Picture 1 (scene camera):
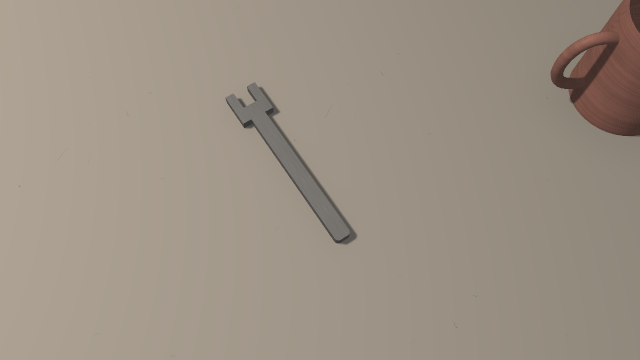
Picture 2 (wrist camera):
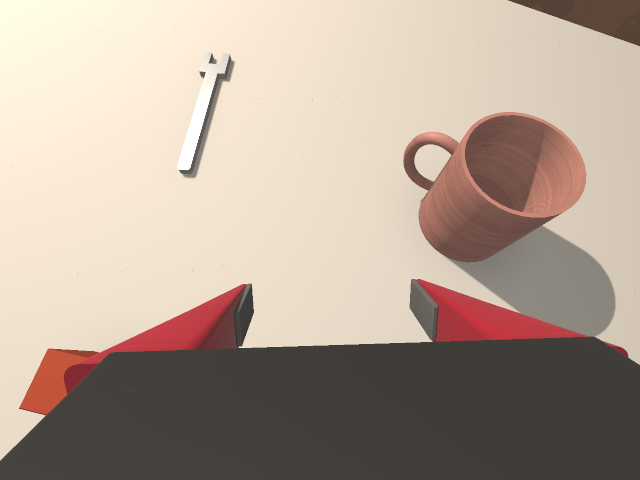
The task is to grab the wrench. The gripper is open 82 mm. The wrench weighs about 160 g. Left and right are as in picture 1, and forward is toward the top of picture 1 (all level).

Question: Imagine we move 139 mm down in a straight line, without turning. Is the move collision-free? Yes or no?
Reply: No
